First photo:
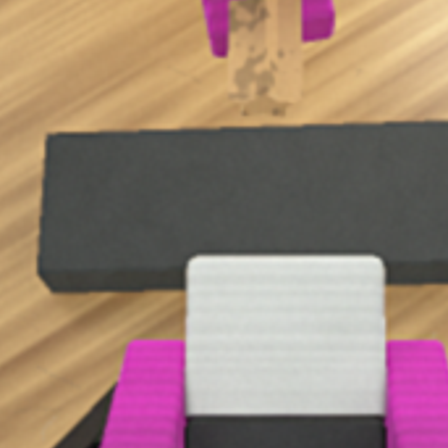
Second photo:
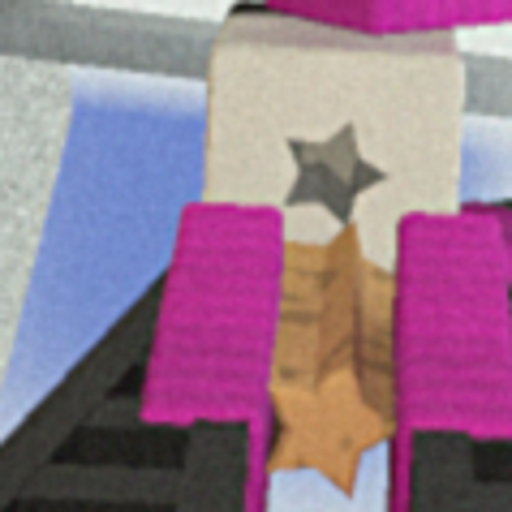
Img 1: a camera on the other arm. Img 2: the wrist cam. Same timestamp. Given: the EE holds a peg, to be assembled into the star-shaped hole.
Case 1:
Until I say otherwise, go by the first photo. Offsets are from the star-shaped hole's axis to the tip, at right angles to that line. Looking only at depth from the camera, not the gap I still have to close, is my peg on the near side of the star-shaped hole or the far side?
It's on the near side.

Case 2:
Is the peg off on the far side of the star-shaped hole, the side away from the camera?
No

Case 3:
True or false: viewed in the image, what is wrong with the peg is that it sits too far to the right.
False
